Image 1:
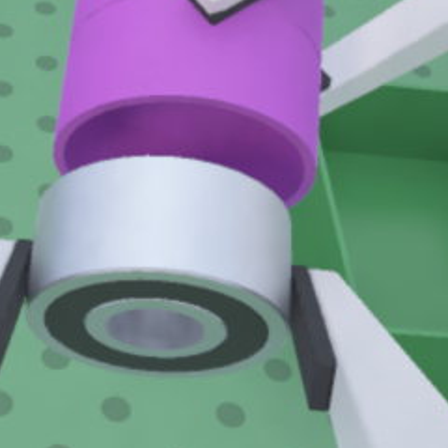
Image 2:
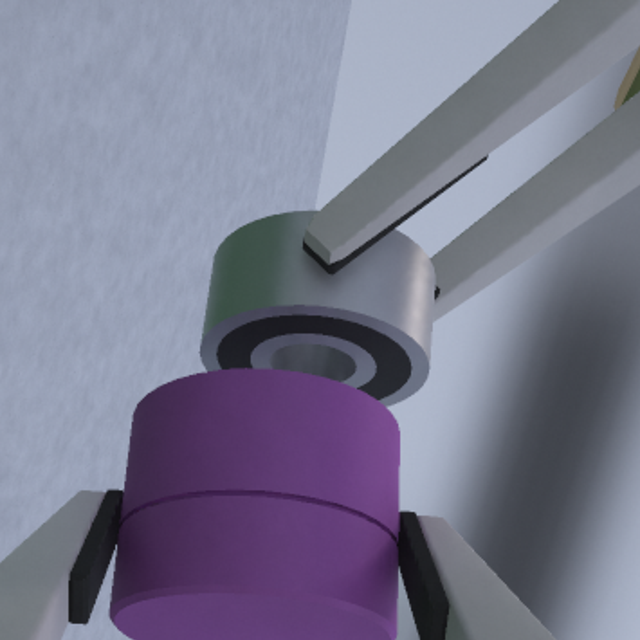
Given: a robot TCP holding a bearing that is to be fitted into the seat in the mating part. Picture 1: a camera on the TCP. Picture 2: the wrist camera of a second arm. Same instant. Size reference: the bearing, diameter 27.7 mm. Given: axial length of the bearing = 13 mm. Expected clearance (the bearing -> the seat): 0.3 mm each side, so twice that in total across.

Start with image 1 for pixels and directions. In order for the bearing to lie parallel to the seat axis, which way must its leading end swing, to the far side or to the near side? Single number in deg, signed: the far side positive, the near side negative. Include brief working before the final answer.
If it were straight, the bearing would be seen about 64° from end-on
It's seen about 61° from end-on
Its back end leans 64 - 61 = 3° to the near side, so its leading end points to the far side
Answer: -3
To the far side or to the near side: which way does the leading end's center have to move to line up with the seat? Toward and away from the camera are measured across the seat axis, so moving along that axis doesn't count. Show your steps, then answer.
Image 1: leading end at [162, 225], seat at [182, 168]
Image 2: leading end at [312, 364], seat at [264, 433]
Let g be the gap along the axis, d the offset away from image 1's camera, and s the offset to the right in image 1
s ≈ -1.5 mm
In image 1 it looks 6.4 mm out along the axis: 0.87 g + 0.49 d = 6.4
In image 2 it looks 5.2 mm across the axis (right is positive): -1.0 d + 0.02 s = 5.2
Solving: g = 10.3 mm, d = -5.2 mm
Answer: far side
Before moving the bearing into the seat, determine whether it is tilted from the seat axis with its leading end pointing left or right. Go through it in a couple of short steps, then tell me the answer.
Leading end at [162, 225]
10 mm back along its center line: [156, 307]
If it were straight, that would be at [153, 309]
The difference has a component of 3.0 px right
At about 9.48 px/mm, that's 3.0 / 9.48 = 0.3 mm
Its back end leans asin(0.3 / 10) = 2° that way, so its leading end points left
Answer: left
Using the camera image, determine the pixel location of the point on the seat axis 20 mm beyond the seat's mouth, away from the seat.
[166, 325]
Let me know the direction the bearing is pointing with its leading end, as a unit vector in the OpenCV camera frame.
[0.10, -0.89, 0.45]
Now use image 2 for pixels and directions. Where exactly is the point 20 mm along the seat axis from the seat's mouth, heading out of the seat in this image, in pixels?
[274, 287]
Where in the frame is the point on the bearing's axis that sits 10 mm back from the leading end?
[320, 293]
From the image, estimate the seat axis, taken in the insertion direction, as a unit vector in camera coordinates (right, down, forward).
[-0.09, 0.92, -0.38]
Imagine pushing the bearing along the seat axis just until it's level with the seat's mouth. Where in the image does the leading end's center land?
[309, 442]
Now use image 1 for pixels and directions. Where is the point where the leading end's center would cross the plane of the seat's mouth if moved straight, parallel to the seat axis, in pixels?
[171, 143]
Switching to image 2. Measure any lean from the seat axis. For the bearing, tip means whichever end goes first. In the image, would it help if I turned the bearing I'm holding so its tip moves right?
Yes
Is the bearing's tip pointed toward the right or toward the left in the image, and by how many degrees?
Toward the left, 3°
